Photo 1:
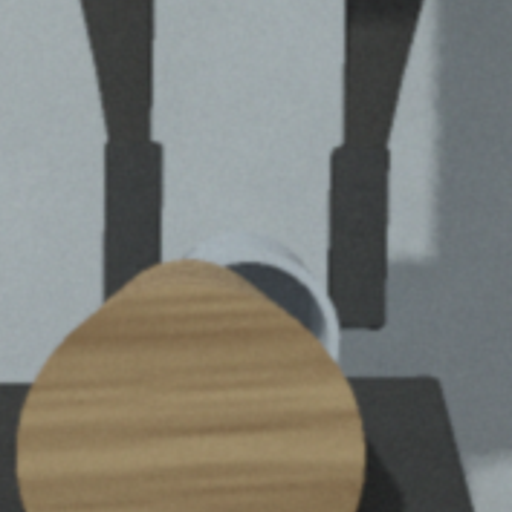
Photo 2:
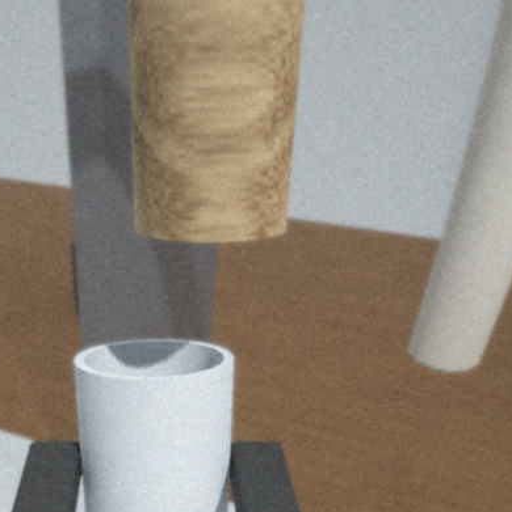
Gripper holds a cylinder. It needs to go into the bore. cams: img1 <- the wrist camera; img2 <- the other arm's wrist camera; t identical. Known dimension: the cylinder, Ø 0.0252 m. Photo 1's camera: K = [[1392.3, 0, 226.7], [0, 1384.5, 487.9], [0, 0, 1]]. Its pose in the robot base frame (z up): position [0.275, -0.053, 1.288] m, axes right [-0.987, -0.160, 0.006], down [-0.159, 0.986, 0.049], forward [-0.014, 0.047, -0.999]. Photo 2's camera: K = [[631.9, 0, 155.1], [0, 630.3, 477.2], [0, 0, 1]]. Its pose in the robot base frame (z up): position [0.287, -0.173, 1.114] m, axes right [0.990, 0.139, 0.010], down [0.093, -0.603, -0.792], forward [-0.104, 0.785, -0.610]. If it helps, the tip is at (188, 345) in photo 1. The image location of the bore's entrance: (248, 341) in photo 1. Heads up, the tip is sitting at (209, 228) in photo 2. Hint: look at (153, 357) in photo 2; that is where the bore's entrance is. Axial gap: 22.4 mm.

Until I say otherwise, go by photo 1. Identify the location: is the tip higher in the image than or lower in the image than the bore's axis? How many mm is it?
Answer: Higher, 3.2 mm

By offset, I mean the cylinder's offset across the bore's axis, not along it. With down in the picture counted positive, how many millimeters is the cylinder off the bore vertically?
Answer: -3.2 mm

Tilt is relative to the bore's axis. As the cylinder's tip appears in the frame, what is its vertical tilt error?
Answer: Tip tilted down

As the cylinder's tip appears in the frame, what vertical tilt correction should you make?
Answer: Tip tilted up
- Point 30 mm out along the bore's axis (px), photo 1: (257, 375)
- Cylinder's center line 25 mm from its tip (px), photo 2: (214, 49)
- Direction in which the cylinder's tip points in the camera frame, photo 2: [0.02, 0.87, 0.50]
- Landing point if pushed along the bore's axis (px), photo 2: (207, 360)
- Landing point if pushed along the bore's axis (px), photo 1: (188, 322)
